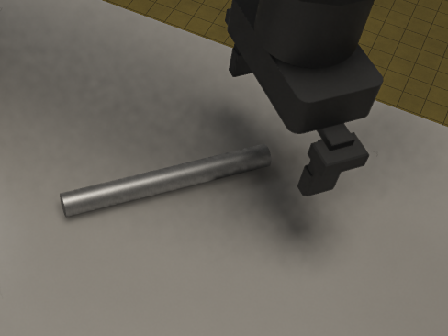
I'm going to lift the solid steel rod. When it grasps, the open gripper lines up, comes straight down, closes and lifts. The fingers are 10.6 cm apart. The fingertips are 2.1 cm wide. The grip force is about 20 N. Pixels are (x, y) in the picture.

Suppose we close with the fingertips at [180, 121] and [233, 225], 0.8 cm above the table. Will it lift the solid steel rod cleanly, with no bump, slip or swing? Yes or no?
Yes
